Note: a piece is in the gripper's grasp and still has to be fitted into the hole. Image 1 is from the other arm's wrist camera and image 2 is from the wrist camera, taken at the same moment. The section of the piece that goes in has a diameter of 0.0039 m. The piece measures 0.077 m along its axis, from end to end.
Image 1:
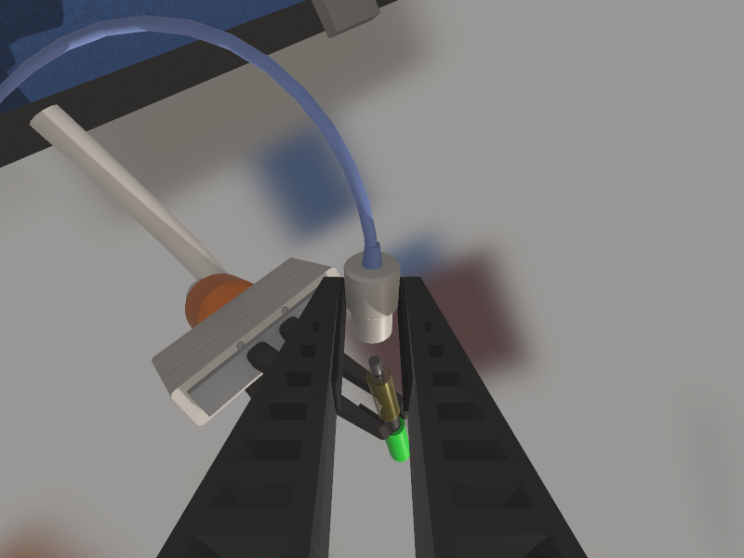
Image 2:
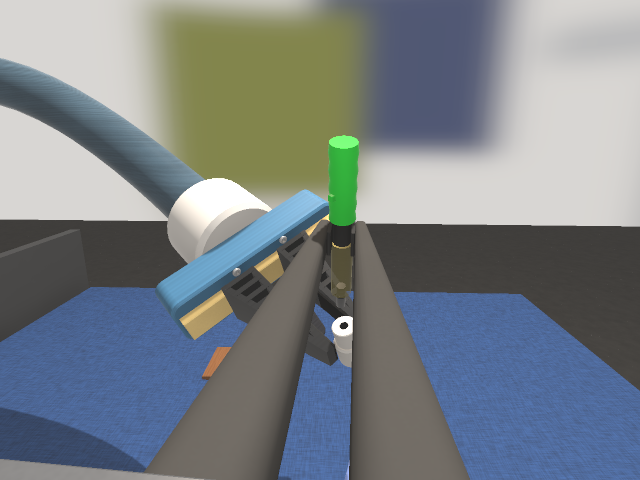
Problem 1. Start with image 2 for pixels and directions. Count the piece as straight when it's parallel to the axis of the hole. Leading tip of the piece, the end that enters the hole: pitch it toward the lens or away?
Toward the lens
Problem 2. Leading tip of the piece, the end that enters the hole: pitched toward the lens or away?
Away
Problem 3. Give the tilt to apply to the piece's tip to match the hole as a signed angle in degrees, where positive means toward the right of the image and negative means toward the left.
+13°
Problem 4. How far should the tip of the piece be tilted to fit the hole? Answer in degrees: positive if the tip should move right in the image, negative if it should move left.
+13°
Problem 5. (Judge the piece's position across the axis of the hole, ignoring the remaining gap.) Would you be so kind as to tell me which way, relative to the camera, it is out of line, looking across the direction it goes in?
Toward the camera
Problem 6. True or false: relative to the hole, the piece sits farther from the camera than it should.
False
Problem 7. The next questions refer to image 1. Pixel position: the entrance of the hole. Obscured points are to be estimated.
(371, 330)
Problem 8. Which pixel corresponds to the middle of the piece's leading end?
(374, 360)
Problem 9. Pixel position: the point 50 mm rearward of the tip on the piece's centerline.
(393, 426)
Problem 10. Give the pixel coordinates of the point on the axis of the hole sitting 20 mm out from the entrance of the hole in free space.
(371, 374)
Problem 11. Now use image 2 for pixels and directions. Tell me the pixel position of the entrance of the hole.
(343, 325)
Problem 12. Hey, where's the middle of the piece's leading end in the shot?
(340, 305)
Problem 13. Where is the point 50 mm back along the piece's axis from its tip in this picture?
(342, 212)
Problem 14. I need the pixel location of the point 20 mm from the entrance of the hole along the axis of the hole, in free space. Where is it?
(334, 297)
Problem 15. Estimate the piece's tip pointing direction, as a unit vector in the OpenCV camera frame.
[0.02, 0.77, 0.63]
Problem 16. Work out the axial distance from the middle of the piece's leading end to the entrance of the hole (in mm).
15.3 mm
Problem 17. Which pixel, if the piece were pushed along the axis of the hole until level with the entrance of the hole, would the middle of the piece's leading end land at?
(347, 326)
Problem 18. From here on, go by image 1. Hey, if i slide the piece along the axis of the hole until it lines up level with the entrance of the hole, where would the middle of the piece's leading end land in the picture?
(374, 326)
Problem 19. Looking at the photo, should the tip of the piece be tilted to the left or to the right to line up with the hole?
To the right.
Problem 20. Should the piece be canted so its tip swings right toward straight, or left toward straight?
Right
